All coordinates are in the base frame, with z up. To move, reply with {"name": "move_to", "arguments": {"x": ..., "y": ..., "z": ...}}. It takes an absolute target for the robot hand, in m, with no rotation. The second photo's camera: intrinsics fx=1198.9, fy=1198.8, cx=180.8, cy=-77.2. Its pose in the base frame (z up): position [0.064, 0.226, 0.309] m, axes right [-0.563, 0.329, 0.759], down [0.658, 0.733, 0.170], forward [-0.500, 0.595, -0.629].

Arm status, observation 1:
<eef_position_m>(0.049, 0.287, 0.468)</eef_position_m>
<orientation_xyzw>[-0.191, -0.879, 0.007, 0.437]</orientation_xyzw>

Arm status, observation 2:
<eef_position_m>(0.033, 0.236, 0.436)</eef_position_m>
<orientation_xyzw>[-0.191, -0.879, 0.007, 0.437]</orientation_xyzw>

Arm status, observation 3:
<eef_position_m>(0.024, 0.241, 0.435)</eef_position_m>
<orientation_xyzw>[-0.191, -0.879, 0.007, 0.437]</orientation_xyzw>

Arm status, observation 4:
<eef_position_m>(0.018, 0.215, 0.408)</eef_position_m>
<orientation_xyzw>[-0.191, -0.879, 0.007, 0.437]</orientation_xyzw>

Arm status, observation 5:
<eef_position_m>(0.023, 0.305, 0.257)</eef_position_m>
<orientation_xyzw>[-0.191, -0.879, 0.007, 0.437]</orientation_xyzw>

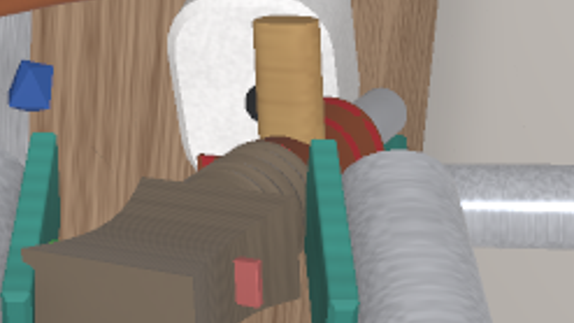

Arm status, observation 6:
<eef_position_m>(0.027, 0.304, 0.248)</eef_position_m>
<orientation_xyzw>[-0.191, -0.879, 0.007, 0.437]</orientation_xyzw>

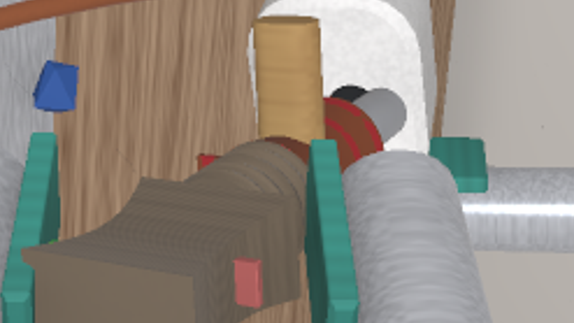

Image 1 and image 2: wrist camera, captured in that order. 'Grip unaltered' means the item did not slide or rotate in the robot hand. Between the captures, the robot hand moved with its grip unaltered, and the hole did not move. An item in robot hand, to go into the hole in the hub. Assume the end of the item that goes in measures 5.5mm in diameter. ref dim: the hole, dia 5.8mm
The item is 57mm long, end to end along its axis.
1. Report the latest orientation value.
[-0.191, -0.879, 0.007, 0.437]
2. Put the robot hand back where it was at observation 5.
{"name": "move_to", "arguments": {"x": 0.023, "y": 0.305, "z": 0.257}}
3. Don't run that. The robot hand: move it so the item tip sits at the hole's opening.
{"name": "move_to", "arguments": {"x": 0.026, "y": 0.306, "z": 0.243}}
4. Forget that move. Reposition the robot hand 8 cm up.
{"name": "move_to", "arguments": {"x": 0.027, "y": 0.304, "z": 0.328}}
